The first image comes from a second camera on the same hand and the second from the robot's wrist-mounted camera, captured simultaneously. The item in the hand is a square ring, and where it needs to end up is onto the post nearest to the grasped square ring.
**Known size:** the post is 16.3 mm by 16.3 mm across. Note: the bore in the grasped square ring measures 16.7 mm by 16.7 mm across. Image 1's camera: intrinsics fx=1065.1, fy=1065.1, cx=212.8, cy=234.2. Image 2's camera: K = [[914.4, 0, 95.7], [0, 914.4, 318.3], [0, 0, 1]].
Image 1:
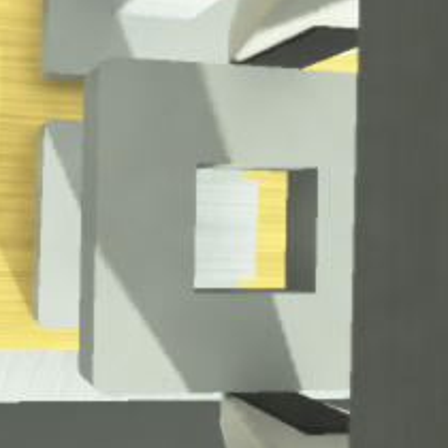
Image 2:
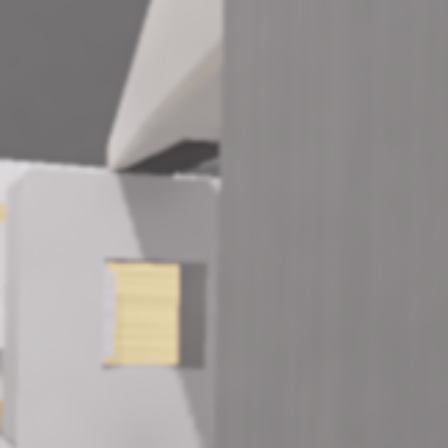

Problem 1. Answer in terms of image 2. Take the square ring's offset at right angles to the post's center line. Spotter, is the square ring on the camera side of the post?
No
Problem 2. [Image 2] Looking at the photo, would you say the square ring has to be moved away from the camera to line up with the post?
No
